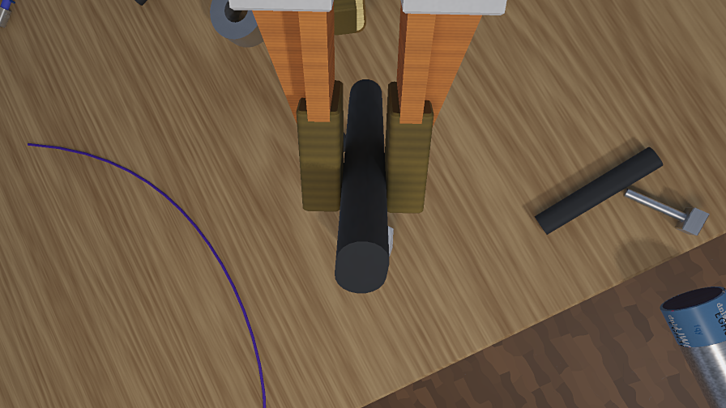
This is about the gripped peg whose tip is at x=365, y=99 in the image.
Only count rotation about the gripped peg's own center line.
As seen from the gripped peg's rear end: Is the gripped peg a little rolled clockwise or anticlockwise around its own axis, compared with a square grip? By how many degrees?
Clockwise, 6°
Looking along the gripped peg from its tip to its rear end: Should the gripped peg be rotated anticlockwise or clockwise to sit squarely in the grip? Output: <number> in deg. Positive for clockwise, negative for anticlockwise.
+6
